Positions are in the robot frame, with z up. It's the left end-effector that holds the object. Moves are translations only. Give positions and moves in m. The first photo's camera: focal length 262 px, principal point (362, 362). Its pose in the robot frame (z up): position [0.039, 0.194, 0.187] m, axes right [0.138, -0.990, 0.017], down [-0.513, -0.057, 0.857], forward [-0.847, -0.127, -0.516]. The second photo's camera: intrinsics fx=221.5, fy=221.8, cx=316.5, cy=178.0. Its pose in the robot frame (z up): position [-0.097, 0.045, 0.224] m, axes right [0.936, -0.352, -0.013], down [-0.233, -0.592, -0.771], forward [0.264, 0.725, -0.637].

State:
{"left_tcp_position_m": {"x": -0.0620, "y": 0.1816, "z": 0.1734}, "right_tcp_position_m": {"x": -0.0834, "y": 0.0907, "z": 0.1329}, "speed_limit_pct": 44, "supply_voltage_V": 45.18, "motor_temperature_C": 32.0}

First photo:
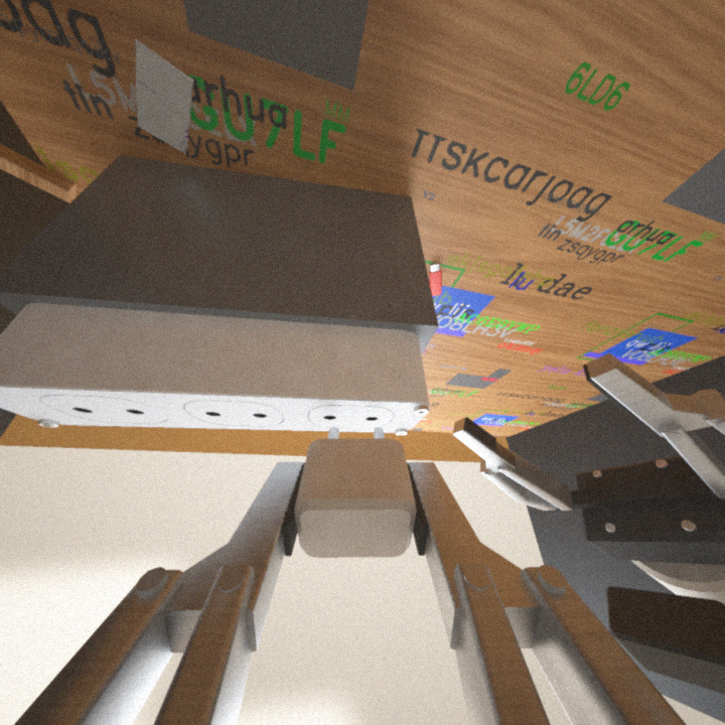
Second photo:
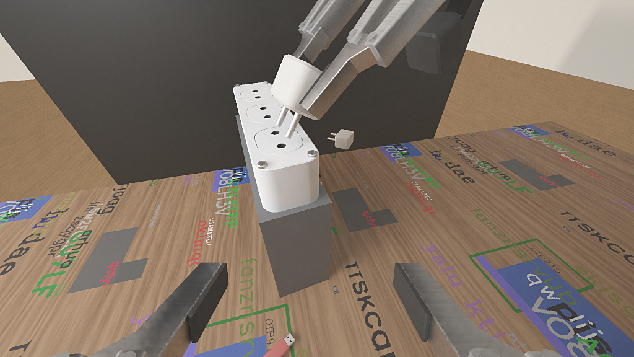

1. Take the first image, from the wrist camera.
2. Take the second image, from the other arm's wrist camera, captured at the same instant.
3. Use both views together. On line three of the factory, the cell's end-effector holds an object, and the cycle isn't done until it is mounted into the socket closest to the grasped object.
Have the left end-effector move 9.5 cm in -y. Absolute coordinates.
{"x": -0.0620, "y": 0.0866, "z": 0.1734}
